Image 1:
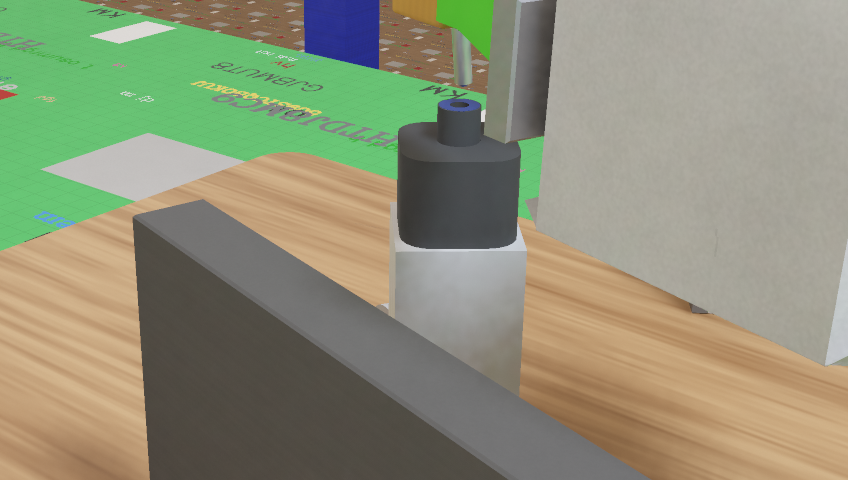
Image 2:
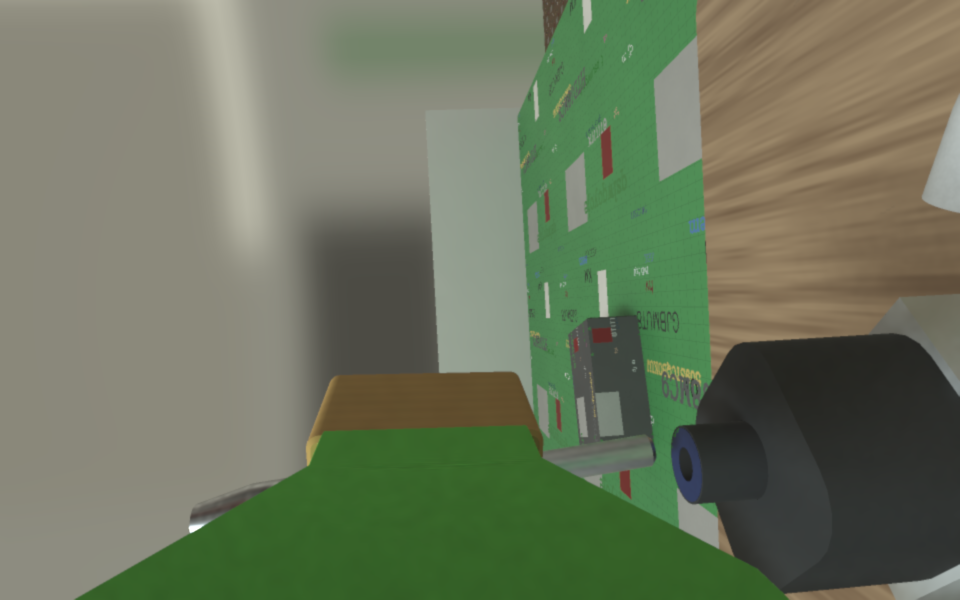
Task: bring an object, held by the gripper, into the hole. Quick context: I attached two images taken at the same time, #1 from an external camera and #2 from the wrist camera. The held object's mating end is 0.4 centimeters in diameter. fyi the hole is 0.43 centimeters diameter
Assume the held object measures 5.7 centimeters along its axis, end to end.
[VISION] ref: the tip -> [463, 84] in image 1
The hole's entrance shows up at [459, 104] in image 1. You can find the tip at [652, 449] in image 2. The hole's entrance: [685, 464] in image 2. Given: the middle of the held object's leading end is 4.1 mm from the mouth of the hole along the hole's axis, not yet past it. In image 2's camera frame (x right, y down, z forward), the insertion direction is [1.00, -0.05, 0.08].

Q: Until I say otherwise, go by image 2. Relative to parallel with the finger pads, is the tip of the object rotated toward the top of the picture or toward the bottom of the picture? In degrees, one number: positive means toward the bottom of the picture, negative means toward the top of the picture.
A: -8

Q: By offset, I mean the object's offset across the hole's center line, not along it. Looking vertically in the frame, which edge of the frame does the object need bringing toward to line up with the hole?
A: The bottom edge

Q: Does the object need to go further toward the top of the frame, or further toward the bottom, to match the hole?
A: Further toward the bottom

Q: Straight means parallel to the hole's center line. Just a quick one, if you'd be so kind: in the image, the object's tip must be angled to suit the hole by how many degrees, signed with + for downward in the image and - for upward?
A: +5°
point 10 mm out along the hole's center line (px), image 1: [460, 60]
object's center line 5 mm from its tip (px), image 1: [462, 63]
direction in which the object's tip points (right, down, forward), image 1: [0.06, 0.89, 0.45]
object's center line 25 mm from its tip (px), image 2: [458, 481]
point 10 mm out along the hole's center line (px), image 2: [609, 470]
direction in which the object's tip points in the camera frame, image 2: [0.99, -0.15, 0.04]
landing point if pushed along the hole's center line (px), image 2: [683, 447]
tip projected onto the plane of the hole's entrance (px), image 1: [463, 102]
